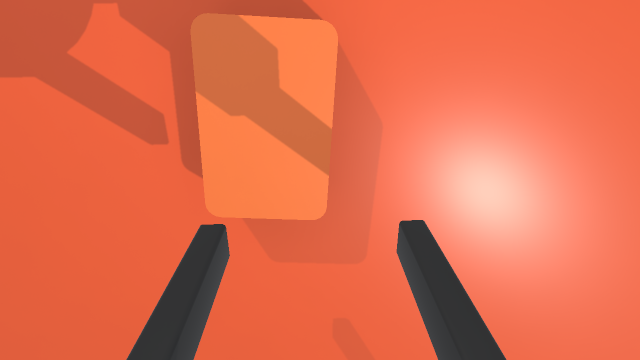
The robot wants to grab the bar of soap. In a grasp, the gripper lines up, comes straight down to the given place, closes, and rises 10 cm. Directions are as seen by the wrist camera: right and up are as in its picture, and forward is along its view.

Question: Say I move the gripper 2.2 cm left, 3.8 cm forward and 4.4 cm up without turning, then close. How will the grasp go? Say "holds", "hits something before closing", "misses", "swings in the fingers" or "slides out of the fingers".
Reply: holds

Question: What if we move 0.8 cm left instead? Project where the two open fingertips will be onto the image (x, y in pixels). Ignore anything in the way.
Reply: (208, 239) and (377, 236)

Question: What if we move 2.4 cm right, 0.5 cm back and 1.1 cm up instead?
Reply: (285, 213) and (459, 209)

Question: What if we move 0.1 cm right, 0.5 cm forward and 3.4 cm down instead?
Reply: (234, 318) and (397, 313)

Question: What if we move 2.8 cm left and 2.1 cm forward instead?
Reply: (181, 232) and (328, 229)

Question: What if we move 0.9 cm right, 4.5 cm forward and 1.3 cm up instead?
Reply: (268, 201) and (396, 199)
